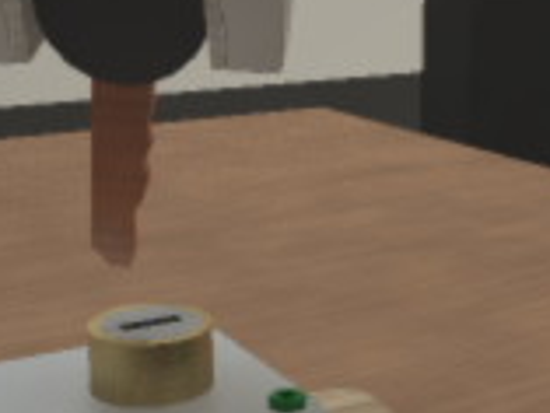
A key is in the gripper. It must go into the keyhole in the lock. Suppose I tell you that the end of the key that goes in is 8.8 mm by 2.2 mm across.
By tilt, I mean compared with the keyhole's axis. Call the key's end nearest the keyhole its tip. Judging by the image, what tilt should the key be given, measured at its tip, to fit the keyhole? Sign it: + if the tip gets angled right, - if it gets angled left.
2°
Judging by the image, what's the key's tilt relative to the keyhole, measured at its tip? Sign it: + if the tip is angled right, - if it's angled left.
-2°
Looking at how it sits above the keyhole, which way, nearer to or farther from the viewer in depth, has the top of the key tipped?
Toward the viewer
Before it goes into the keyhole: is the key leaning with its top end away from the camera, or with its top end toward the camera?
toward
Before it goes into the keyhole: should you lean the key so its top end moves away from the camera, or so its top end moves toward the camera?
away
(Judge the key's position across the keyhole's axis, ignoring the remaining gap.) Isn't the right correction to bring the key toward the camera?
Yes
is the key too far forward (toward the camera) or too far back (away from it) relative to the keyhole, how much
too far back, 4.1 mm
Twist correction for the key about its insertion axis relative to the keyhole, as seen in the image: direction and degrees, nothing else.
counterclockwise 35°
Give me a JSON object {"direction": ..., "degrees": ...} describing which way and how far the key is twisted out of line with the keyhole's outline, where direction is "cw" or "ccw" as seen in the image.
{"direction": "cw", "degrees": 35}
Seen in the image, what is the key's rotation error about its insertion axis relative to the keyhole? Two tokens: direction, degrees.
clockwise 35
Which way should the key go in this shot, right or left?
It should go right.
